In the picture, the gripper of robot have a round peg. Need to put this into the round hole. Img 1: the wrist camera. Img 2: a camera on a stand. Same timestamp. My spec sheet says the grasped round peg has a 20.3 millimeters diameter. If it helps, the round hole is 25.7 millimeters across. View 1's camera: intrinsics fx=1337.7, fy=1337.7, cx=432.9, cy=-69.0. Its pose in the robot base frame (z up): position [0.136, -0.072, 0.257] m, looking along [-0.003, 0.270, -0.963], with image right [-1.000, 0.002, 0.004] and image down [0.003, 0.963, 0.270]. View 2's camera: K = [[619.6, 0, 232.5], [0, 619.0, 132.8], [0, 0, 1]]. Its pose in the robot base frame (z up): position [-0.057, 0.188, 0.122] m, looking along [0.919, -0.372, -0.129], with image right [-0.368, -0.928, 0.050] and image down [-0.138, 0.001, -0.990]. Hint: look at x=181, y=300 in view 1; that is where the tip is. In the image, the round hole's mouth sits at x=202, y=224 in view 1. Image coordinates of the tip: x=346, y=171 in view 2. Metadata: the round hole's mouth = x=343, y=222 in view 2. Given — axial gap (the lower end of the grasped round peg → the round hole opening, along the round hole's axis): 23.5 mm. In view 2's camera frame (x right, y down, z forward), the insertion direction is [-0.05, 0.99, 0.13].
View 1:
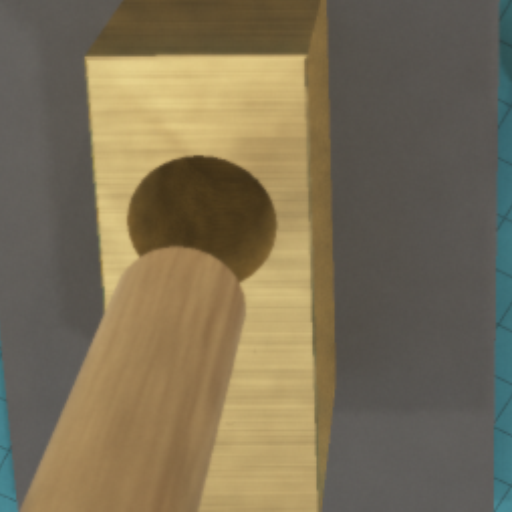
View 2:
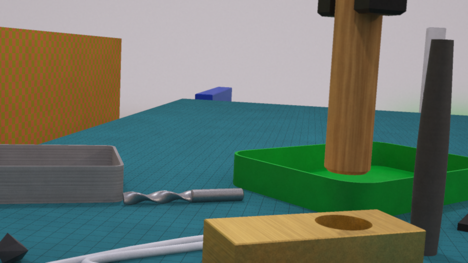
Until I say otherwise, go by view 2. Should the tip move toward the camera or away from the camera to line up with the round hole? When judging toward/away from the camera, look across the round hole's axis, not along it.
Away
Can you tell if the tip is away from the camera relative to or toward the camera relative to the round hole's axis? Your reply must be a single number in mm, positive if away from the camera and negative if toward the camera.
-0.9
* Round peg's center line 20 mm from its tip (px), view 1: x=156, y=376
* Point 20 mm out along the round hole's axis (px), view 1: x=181, y=285
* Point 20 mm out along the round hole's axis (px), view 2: x=346, y=178
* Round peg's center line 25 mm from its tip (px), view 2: x=351, y=115
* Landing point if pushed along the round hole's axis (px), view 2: x=343, y=222
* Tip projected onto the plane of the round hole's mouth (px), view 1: x=206, y=227
